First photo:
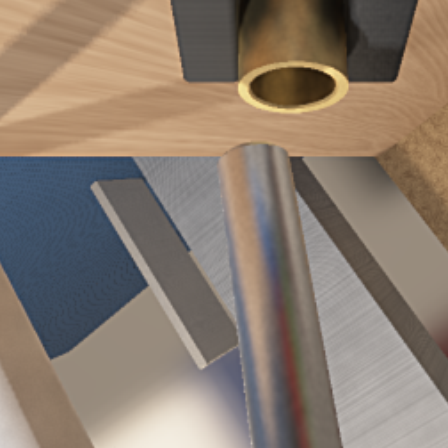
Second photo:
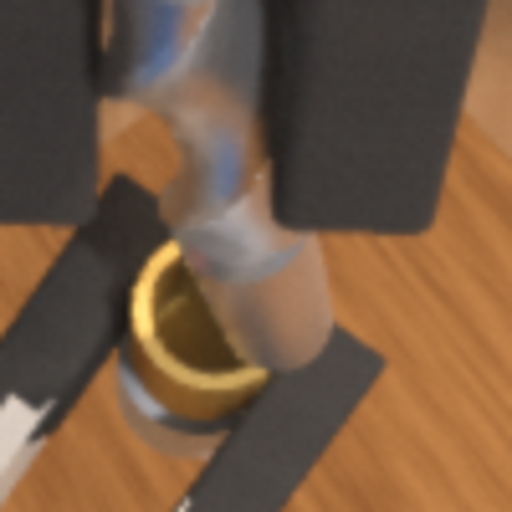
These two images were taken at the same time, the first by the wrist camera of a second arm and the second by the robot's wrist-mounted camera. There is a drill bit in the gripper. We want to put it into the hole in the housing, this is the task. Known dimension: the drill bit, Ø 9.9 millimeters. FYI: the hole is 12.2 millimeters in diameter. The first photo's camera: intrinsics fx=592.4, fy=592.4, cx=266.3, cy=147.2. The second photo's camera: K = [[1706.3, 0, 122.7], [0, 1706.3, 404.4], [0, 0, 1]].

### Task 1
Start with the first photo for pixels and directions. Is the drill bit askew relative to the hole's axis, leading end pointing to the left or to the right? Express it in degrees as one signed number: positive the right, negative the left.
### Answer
-8
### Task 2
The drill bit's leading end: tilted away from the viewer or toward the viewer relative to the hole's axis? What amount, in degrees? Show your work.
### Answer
If it were straight, the drill bit would be seen about 69° from end-on
It's seen about 64° from end-on
Its back end leans 69 - 64 = 5° toward the viewer, so its leading end points away from the viewer
Answer: away, 5°
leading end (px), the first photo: (252, 155)
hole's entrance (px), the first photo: (293, 89)
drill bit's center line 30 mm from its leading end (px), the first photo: (287, 386)
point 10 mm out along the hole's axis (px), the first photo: (294, 154)
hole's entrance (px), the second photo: (215, 309)
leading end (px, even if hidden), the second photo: (278, 319)
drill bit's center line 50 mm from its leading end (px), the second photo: (221, 160)
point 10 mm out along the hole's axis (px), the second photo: (222, 288)
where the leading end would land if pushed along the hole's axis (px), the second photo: (268, 339)
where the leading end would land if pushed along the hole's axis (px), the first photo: (252, 91)
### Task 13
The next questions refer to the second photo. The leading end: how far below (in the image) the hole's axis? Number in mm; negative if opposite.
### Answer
2.9
